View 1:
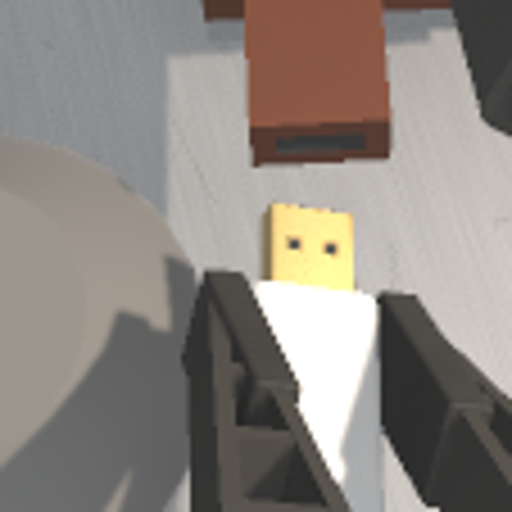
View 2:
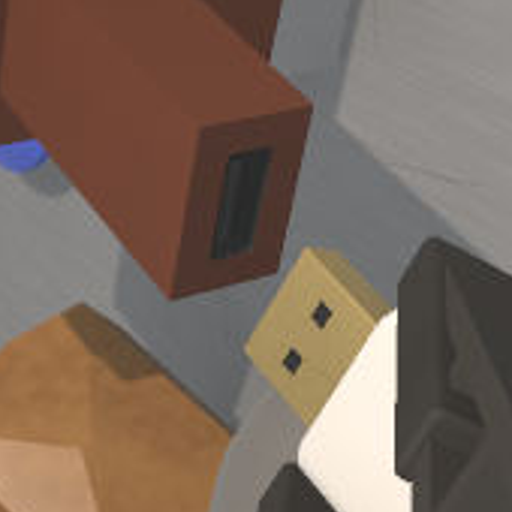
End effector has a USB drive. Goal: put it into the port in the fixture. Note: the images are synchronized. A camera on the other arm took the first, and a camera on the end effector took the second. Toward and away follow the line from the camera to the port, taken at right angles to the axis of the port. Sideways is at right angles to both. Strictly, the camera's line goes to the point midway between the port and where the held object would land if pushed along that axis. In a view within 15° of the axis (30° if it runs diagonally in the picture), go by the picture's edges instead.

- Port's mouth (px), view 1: (320, 143)
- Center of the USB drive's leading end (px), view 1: (307, 214)
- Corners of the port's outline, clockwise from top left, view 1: (276, 138), (364, 133), (364, 149), (277, 153)
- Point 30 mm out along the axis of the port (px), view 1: (333, 347)
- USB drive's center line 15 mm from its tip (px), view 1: (308, 317)
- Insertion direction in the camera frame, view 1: [-0.04, -0.81, 0.59]
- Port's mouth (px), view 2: (240, 204)
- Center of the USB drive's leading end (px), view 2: (289, 299)
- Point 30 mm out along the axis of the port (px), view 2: (432, 403)
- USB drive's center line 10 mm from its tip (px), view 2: (352, 370)
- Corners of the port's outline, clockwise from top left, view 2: (228, 155), (274, 145), (252, 251), (208, 262)
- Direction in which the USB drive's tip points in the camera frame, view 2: [-0.59, -0.49, 0.64]
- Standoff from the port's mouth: 11.3 mm
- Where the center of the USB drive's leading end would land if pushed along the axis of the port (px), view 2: (224, 229)
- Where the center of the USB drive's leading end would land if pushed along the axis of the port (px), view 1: (303, 140)
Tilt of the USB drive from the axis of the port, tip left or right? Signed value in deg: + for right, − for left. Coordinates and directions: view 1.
+2
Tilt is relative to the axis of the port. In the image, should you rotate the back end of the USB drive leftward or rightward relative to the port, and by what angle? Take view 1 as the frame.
Rightward, 2°
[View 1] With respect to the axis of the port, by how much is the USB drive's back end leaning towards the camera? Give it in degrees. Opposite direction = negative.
0
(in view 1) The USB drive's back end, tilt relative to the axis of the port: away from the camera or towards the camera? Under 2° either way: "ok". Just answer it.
ok
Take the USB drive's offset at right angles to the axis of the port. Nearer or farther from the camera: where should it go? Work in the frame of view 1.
farther
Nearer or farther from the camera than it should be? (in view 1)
nearer
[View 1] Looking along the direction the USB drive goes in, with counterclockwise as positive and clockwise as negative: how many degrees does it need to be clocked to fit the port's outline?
21°
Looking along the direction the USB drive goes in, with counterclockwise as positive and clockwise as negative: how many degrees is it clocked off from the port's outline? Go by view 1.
-21°
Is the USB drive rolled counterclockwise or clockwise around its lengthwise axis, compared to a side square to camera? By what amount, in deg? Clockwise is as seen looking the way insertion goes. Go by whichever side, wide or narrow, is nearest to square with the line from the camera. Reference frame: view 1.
21° clockwise
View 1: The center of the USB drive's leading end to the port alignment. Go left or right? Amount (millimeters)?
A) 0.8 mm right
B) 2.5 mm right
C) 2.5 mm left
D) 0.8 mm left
B
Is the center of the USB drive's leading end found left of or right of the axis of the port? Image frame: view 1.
Left
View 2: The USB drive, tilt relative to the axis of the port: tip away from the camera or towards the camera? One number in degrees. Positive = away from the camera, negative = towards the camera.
-2
